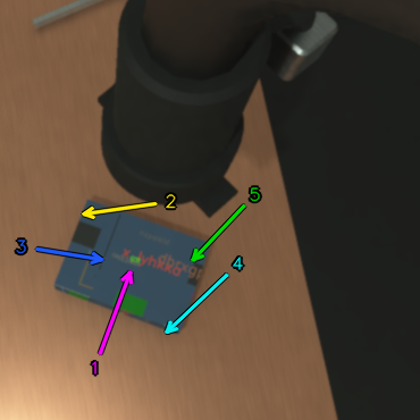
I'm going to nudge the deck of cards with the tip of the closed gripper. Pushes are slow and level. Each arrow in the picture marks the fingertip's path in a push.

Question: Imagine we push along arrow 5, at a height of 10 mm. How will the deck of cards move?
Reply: It slides, and turns clockwise by about 10° (seen from above).
